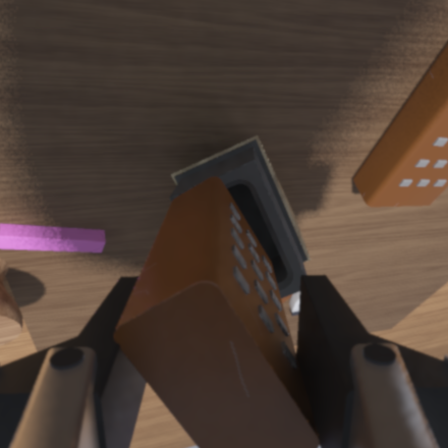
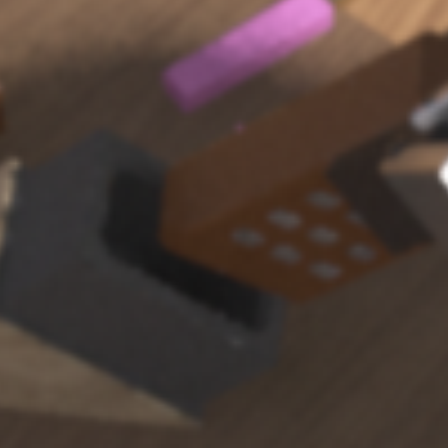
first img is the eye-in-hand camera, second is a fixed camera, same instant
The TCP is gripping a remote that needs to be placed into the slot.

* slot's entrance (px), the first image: (242, 244)
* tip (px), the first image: (222, 235)
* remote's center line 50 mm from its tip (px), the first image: (222, 305)
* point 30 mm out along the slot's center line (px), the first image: (241, 282)
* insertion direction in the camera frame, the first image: [0.03, -0.35, 0.94]
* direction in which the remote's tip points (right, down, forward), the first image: [-0.02, -0.32, 0.95]
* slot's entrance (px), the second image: (191, 245)
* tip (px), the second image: (238, 235)
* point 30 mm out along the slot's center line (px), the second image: (282, 192)
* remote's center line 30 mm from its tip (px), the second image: (329, 189)
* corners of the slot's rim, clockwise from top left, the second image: (120, 159), (273, 244), (261, 329), (104, 245)
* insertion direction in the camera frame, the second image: [-0.63, 0.44, 0.64]
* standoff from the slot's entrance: 5.4 mm
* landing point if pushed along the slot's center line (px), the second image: (222, 244)
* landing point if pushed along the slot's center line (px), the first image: (223, 230)

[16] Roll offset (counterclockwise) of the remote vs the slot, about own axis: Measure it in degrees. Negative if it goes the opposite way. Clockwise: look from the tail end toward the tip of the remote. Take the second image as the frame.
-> +5.8

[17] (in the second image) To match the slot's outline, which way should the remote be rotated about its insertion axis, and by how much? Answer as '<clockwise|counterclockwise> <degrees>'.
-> clockwise 5.8

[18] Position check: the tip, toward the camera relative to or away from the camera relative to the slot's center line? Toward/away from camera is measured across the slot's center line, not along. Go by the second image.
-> away

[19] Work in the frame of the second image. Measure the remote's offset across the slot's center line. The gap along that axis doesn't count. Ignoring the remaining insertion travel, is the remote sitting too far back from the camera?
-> Yes.

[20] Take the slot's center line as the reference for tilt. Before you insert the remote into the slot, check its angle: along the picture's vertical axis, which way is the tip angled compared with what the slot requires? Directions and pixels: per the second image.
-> Up

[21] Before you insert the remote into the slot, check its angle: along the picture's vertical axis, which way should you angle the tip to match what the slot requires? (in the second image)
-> Down

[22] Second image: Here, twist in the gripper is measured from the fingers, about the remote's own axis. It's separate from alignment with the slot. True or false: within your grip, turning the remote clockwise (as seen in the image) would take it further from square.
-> False

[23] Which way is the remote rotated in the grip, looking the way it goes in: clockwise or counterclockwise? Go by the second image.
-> counterclockwise

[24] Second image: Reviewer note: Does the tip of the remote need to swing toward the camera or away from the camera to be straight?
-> The tip needs to swing 2.5° toward the camera.

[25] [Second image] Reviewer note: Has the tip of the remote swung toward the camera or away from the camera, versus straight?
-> The tip has swung 2.5° away from the camera.

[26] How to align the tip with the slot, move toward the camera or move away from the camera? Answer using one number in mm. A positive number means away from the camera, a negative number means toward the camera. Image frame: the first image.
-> +4.7

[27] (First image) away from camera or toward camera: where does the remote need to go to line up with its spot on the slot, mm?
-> away from camera, 4.7 mm
